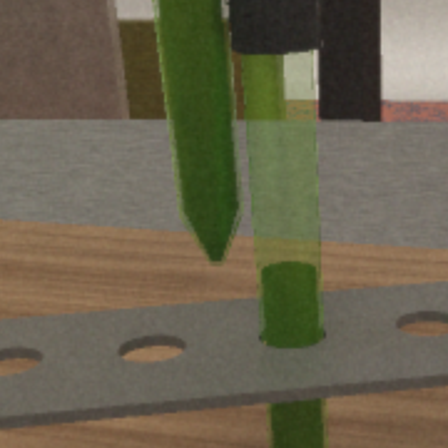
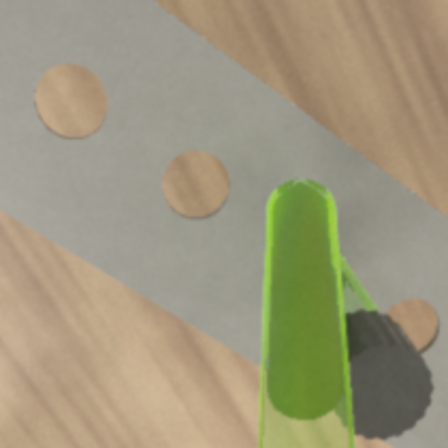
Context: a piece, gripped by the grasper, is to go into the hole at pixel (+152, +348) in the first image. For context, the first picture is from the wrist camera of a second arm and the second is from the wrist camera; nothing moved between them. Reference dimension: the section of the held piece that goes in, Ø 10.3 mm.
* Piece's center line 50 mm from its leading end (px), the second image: (304, 357)
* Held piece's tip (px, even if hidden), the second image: (300, 187)
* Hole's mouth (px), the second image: (196, 185)
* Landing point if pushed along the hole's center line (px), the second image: (291, 173)
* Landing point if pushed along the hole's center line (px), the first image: (221, 318)
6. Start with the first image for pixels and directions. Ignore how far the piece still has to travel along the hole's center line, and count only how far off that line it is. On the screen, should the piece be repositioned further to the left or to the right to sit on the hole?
It should be repositioned further to the left.
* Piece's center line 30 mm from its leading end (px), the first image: (198, 84)
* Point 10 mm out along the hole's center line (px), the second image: (201, 200)
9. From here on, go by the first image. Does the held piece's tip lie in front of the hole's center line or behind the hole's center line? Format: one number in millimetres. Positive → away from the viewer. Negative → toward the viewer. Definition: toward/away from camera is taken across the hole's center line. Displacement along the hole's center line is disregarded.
10.2
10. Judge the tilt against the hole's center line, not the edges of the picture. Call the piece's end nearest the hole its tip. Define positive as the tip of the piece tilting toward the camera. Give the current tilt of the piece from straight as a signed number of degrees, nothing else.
-13
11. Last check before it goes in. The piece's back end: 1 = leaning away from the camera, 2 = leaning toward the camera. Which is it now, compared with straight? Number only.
2
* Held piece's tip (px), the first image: (216, 262)
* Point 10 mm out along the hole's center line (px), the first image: (144, 288)
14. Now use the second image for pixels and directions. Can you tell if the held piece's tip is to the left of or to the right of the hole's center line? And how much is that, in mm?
Right, 15.6 mm
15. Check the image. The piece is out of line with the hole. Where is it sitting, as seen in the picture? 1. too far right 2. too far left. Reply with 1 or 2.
1
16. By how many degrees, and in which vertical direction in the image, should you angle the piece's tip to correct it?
10° down
